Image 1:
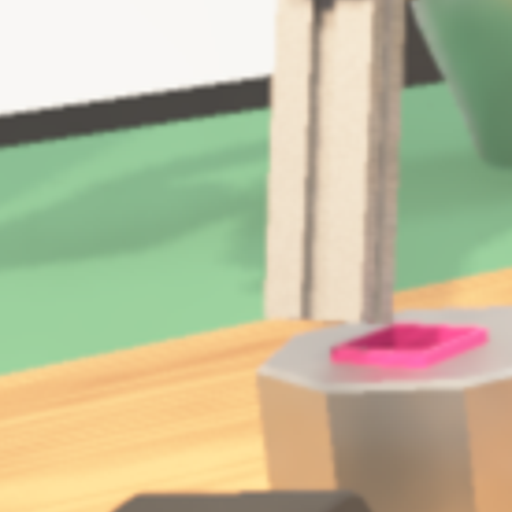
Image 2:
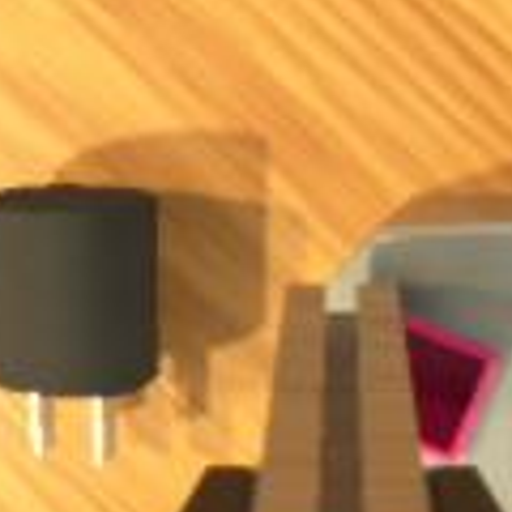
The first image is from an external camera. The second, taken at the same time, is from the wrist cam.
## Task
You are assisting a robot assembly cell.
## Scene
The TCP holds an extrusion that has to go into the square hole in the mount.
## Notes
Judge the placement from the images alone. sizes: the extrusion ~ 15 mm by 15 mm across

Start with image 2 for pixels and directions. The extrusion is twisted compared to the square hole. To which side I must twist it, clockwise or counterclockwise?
Clockwise

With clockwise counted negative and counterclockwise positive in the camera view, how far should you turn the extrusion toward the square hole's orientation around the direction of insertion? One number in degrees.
-18°

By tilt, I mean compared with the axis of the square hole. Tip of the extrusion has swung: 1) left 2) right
1

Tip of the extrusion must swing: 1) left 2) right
2

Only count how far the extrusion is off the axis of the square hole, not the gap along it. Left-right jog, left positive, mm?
-10.1 mm

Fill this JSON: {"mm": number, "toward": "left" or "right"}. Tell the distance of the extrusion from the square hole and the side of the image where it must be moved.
{"mm": 10.1, "toward": "right"}

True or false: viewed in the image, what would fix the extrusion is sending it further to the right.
True

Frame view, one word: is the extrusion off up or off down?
up

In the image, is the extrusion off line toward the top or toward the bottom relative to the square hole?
Toward the top

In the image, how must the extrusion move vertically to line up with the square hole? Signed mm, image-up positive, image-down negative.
-8.8 mm

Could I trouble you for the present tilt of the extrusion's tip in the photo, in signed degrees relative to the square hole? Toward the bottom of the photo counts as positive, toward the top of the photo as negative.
-4°

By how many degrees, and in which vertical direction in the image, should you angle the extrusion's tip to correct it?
4° down
